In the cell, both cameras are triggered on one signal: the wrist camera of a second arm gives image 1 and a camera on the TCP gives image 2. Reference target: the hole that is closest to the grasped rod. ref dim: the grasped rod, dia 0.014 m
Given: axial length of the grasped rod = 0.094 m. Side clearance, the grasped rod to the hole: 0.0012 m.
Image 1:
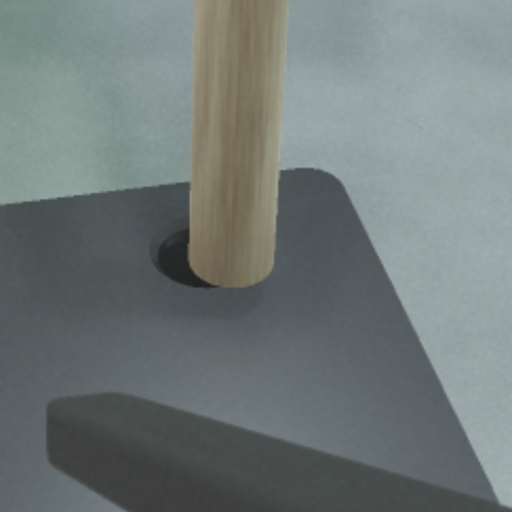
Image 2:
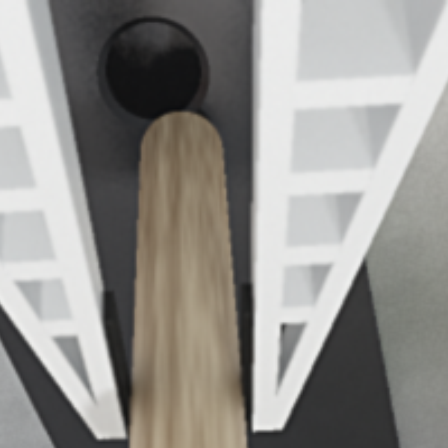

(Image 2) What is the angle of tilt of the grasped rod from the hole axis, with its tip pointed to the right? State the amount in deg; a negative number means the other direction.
0
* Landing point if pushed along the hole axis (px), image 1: (229,291)
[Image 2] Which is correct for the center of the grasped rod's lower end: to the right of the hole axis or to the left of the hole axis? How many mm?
5 mm right
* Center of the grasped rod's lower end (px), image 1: (231,259)
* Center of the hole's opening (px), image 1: (204,250)
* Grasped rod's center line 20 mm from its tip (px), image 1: (234,163)
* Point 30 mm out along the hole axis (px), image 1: (208,110)
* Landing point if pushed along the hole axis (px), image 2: (181,133)
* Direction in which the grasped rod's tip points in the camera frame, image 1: [0.02, 0.83, 0.56]
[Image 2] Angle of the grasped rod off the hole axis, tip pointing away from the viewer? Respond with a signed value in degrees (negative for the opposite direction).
0
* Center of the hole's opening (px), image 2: (153,76)
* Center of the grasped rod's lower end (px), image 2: (181,151)
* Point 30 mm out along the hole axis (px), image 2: (151,157)
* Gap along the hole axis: 7 mm
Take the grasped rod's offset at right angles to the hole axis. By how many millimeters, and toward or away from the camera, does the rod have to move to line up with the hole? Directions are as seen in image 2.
10 mm toward the camera.
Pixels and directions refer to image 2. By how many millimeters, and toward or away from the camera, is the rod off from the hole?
10 mm away from the camera.
